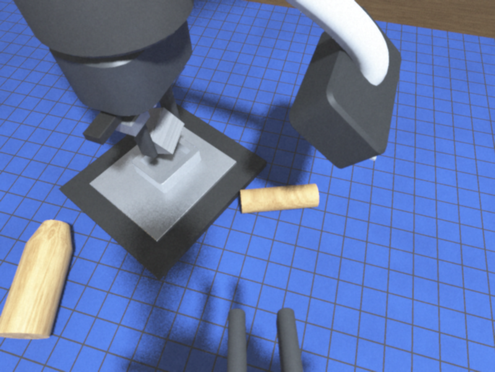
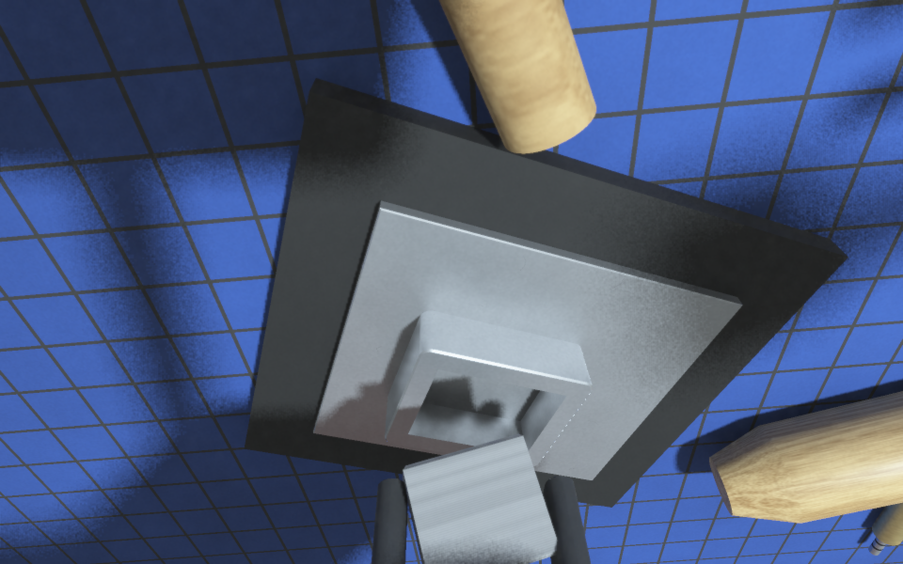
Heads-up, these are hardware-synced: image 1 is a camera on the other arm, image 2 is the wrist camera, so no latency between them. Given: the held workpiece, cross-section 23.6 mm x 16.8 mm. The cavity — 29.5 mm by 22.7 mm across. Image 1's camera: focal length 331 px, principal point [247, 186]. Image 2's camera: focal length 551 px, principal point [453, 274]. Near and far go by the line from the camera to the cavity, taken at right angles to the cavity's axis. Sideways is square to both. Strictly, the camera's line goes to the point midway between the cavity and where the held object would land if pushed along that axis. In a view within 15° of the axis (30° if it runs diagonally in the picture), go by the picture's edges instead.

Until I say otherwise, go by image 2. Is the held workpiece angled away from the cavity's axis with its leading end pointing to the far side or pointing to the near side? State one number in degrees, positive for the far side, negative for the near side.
-29
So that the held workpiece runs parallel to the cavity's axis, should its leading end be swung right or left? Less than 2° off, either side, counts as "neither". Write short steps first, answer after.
Leading end at [459, 454]
10 mm back along its center line: [473, 506]
If it were straight, that would be at [461, 501]
The difference has a component of 11.1 px right
At about 5.24 px/mm, that's 11.1 / 5.24 = 2.1 mm
Its rear end leans asin(2.1 / 10) = 12° that way, so its leading end points left
Answer: Right
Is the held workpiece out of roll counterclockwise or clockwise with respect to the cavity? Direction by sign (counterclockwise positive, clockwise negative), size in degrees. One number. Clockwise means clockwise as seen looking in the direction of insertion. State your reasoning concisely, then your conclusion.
Across its leading end, its midline runs from [405, 470] to [510, 440]
Matched to the cavity, that would run from [408, 467] to [505, 443]
So it's rolled about 18° counterclockwise
Answer: 18
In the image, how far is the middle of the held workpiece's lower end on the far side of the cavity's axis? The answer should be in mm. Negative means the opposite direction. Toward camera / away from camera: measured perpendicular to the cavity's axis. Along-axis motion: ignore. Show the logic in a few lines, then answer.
Image 2: leading end at [459, 454], cavity at [485, 415]
Image 1: leading end at [171, 139], cavity at [165, 155]
Let g be the gap along the axis, d the offset away from image 2's camera, and s the offset to the right in image 2
s ≈ -6.2 mm
In image 2 it looks 7.2 mm out along the axis: 0.79 g + 0.61 d + 0.02 s = 7.2
In image 1 it looks 7.4 mm across the axis (right is positive): -0.78 d - 0.63 s = 7.4
Solving: g = 12.7 mm, d = -4.5 mm
Answer: -4.5
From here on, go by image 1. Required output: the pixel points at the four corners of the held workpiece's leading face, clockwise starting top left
[169, 125], [184, 125], [173, 153], [158, 153]
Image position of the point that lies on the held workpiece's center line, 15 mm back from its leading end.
[155, 128]
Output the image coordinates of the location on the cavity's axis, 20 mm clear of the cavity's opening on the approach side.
[159, 137]
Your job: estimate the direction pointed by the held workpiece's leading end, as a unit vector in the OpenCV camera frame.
[0.51, 0.38, 0.77]
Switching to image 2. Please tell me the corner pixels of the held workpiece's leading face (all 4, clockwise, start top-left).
[405, 465], [518, 433], [504, 445], [404, 474]
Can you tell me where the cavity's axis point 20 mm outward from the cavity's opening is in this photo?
[493, 498]
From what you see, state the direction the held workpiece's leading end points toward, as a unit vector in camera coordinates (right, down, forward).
[-0.27, -0.88, 0.39]
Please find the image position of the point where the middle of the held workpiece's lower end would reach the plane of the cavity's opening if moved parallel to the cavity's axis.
[456, 404]
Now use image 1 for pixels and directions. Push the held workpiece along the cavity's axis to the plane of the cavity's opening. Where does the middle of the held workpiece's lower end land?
[174, 150]
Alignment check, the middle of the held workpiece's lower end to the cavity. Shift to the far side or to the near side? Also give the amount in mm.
2.2 mm to the near side
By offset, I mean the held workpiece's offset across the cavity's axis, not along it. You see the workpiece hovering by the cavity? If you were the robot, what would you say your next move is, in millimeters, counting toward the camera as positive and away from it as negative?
+2.2 mm
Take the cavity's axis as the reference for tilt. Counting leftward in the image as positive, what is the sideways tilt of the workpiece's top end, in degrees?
30°
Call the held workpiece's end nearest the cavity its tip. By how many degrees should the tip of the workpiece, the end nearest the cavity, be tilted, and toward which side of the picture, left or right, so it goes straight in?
30° to the left
